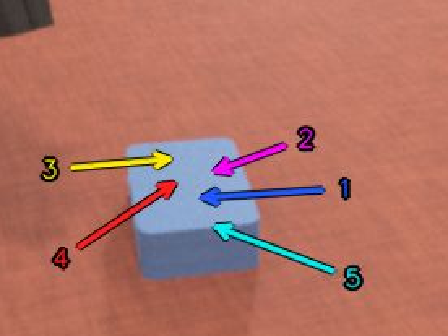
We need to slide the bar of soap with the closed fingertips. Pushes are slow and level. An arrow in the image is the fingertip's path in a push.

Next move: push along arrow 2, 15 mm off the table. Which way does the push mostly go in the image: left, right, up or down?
left

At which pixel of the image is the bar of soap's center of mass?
(190, 203)

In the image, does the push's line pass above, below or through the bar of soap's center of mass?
Above it

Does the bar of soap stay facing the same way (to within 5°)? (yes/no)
no
